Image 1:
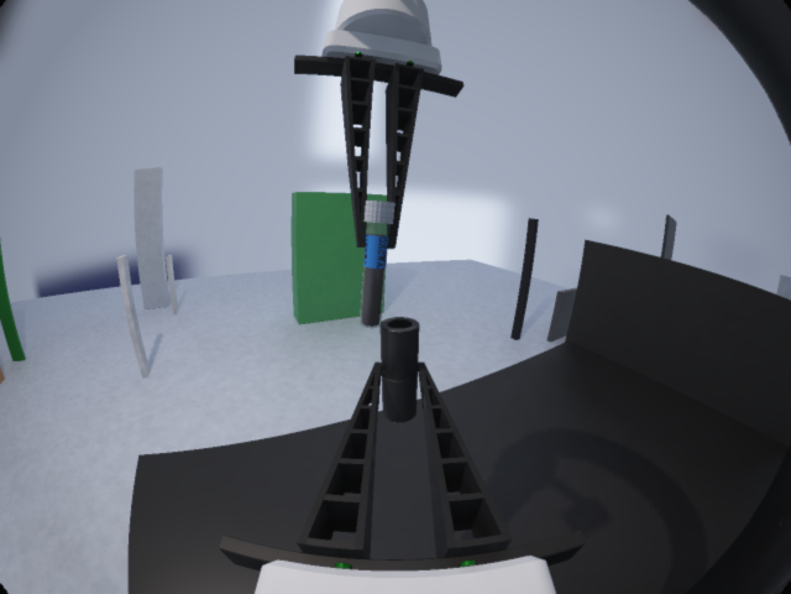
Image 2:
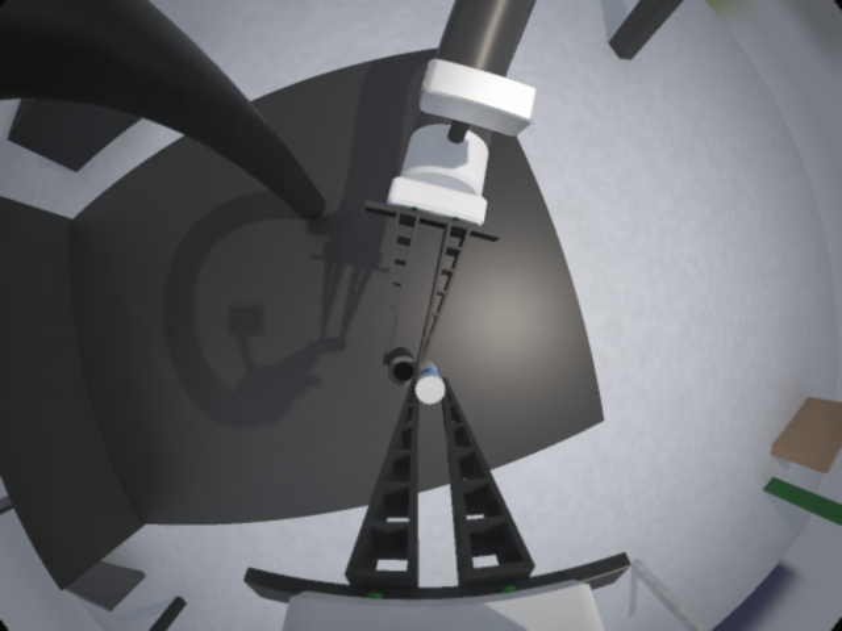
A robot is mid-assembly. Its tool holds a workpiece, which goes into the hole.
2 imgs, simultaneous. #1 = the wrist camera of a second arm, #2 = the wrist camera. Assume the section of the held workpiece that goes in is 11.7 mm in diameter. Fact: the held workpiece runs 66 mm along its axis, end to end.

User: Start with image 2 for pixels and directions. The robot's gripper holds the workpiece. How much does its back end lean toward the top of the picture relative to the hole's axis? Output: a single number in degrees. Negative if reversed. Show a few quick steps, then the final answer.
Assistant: Tip at (427, 368)
50 mm back along its center line: (429, 383)
If it were straight, that would be at (438, 383)
The difference has a component of 0.2 px toward the top of the picture
At about 1.77 px/mm, that's 0.2 / 1.77 = 0.1 mm
Its back end leans asin(0.1 / 50) = 0° that way
=> 0

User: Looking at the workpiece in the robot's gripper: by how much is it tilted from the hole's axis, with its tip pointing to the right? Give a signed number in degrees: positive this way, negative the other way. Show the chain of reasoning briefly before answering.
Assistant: Tip at (427, 368)
50 mm back along its center line: (429, 383)
If it were straight, that would be at (438, 383)
The difference has a component of 9.0 px to the left
At about 1.81 px/mm, that's 9.0 / 1.81 = 5.0 mm
Its back end leans asin(5.0 / 50) = 6° that way, so its tip points to the right
=> 6

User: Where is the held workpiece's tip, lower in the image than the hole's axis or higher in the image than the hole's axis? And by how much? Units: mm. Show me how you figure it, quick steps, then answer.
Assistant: Tip at (427, 368), hole at (403, 371)
Gap along the axis ≈ 1.6 mm
Pushed straight in, it lands at (427, 368)
Its miss has a component of 2.9 px toward the top of the picture
Scale that way ≈ 1.39 px/mm
Offset = 2.9 / 1.39 = 2.1 mm
=> 2.1 mm higher

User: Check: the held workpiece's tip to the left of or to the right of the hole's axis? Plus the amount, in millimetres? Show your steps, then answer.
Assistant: Tip at (427, 368), hole at (403, 371)
Gap along the axis ≈ 1.6 mm
Pushed straight in, it lands at (427, 368)
Its miss has a component of 24.1 px to the right
Scale that way ≈ 1.42 px/mm
Offset = 24.1 / 1.42 = 17.0 mm
=> 17.0 mm right
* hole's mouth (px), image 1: (399, 323)
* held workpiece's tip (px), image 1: (370, 324)
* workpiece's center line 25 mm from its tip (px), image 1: (373, 280)
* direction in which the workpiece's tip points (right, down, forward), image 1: [-0.09, 0.96, 0.26]
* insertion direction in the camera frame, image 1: [0.00, 0.96, 0.28]
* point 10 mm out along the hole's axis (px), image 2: (404, 374)
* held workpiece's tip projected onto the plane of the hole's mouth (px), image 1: (370, 327)

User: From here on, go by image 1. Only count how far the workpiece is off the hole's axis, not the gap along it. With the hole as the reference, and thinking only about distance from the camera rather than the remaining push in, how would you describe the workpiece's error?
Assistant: Closer to the camera than the target

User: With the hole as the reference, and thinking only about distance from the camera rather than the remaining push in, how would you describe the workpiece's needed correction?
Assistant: Further from the camera
